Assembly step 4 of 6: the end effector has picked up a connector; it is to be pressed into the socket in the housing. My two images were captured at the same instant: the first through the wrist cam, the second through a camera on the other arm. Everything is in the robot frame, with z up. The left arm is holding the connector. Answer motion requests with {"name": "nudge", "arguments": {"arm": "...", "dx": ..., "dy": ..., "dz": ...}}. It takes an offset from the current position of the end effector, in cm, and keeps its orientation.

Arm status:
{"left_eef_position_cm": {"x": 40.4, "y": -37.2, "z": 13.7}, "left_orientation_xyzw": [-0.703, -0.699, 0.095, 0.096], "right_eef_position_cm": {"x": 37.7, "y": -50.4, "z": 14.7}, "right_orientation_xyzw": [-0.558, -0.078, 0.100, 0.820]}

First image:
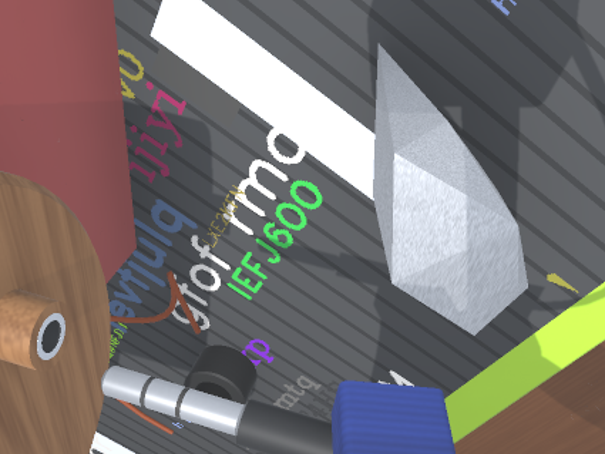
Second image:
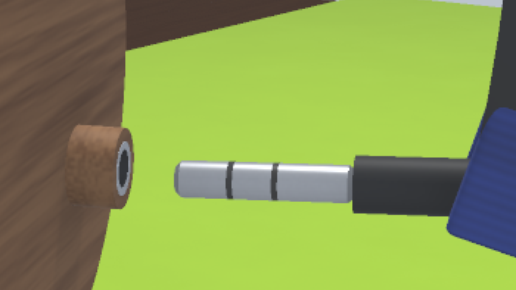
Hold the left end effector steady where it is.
{"name": "nudge", "arguments": {"arm": "left", "dx": 0.0, "dy": 0.0, "dz": 0.0}}
